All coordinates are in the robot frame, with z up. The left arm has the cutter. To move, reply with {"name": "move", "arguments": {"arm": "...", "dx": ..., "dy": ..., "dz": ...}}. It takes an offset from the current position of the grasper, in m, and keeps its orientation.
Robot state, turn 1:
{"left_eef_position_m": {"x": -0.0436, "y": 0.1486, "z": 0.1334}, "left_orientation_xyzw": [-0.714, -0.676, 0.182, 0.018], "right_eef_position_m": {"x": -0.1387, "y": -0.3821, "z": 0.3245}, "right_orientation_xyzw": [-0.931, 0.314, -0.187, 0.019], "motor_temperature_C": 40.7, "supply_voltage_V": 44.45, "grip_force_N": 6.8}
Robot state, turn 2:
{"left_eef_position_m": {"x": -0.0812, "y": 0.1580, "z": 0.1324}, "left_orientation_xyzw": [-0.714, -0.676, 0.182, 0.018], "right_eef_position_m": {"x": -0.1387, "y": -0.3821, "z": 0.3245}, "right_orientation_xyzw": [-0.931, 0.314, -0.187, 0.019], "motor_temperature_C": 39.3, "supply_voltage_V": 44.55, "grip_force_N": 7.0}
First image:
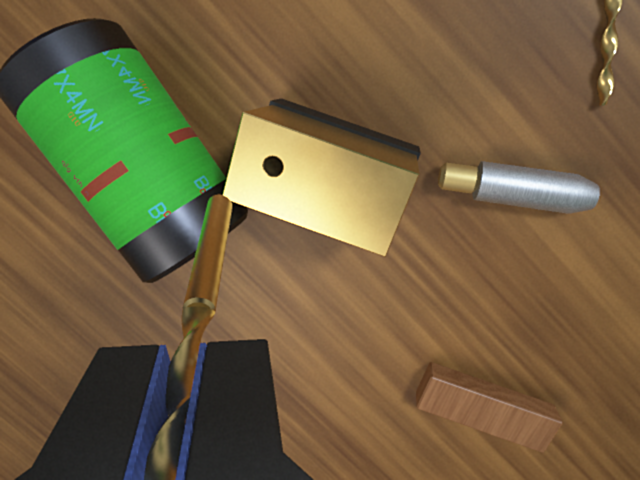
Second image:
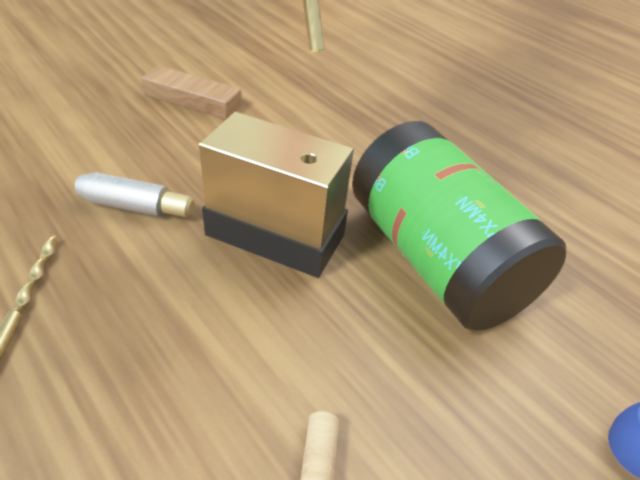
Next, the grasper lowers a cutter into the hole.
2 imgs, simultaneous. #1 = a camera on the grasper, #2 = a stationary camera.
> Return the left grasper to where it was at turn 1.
{"name": "move", "arguments": {"arm": "left", "dx": 0.0376, "dy": -0.0094, "dz": 0.0010}}
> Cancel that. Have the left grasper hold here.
{"name": "move", "arguments": {"arm": "left", "dx": 0.0000, "dy": 0.0000, "dz": 0.0000}}
